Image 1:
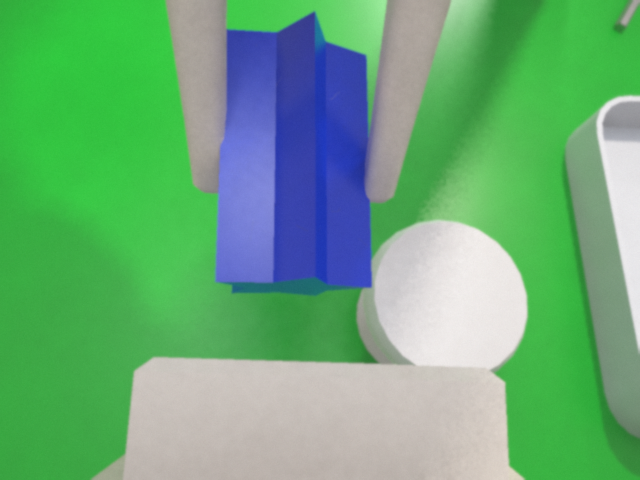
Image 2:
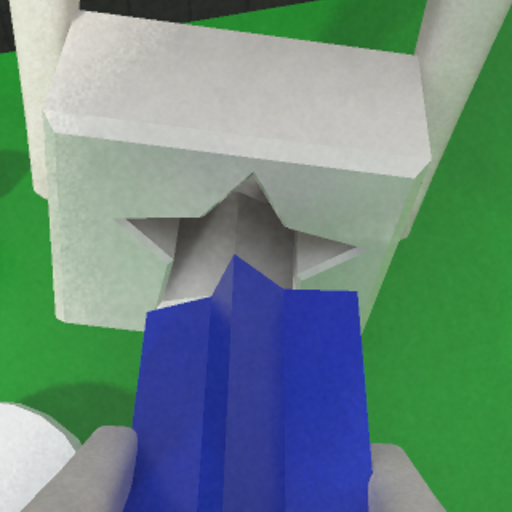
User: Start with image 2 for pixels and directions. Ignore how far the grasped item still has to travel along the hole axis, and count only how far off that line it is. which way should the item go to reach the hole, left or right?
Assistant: left

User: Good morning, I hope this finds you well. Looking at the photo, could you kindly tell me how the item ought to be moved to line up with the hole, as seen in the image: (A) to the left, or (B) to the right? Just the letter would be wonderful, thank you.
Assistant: A

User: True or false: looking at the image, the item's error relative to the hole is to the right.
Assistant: True

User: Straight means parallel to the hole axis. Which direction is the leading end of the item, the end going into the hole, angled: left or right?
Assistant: left

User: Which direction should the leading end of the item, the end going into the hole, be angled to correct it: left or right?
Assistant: right

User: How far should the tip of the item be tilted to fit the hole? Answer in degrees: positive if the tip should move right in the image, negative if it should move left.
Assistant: +2°

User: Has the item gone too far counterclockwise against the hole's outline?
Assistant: Yes

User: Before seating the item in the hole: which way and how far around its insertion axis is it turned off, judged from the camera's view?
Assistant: counterclockwise 18°

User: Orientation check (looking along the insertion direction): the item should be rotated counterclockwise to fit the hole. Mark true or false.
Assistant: False

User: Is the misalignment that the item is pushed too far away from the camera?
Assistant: No
